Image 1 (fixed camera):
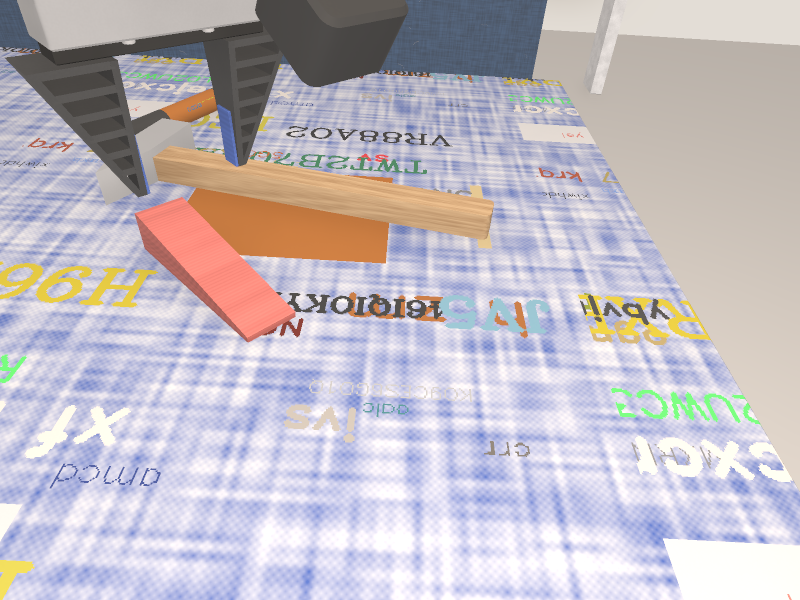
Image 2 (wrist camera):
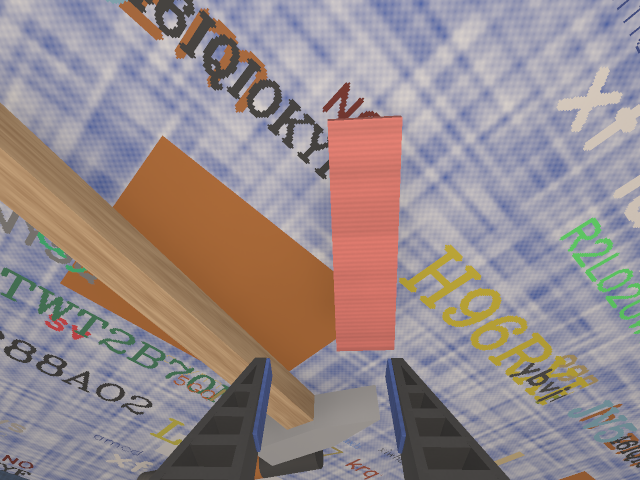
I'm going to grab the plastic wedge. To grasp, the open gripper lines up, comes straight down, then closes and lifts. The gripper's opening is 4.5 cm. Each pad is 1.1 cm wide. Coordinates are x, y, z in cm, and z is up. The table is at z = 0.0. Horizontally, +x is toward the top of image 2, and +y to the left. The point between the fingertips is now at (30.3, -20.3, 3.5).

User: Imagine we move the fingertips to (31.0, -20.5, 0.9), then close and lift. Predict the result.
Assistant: A finger hits the plastic wedge on the way in.

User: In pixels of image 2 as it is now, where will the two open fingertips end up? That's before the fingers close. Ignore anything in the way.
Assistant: (282, 308) and (382, 308)
